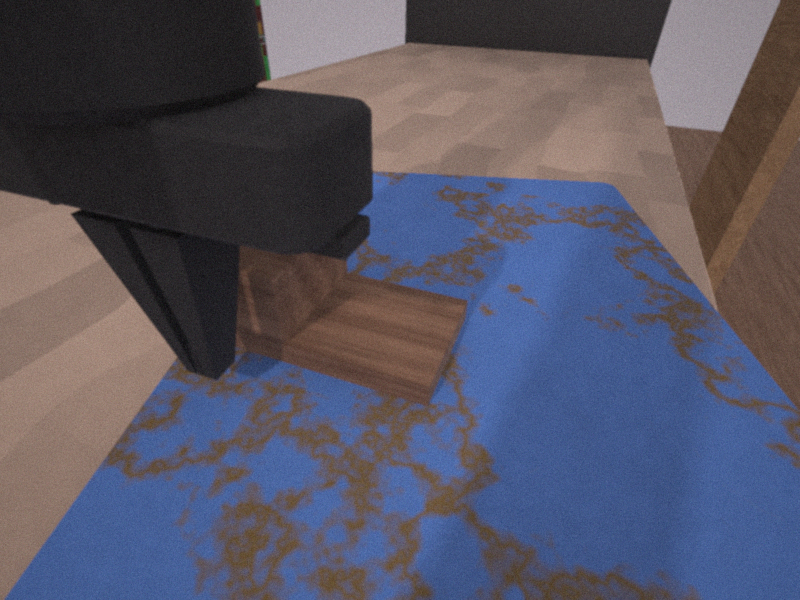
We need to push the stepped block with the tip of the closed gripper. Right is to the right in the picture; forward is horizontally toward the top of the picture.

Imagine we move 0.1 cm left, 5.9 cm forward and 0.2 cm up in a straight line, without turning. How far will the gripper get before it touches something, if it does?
About 1.8 cm
